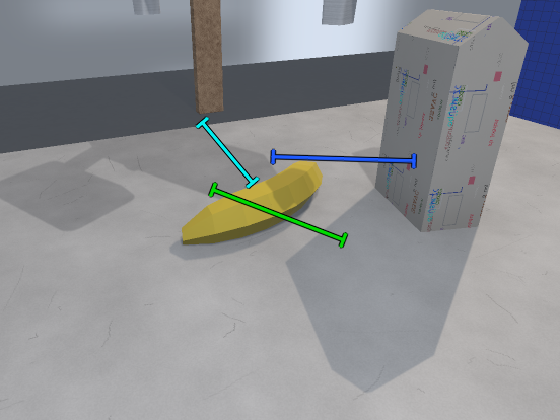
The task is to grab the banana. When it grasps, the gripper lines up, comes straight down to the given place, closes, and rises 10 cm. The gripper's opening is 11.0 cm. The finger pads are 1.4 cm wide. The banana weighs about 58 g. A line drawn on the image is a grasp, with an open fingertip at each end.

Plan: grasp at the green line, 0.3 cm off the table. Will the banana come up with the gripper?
Yes.
